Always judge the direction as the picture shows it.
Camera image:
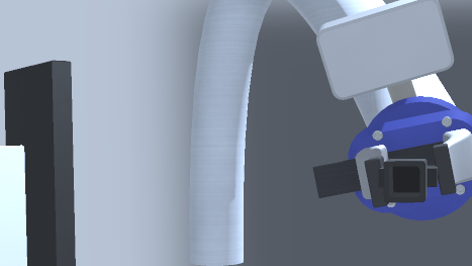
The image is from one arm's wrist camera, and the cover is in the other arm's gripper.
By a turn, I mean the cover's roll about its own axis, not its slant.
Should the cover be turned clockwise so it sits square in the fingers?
No
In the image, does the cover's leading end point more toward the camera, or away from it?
Toward
